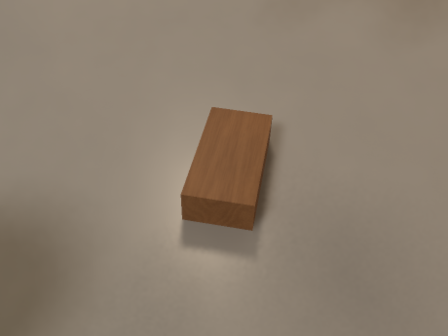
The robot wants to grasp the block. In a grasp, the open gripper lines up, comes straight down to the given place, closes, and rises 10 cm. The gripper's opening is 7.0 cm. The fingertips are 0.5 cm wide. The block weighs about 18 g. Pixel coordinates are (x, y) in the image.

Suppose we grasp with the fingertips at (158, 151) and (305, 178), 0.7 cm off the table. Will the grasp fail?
No.
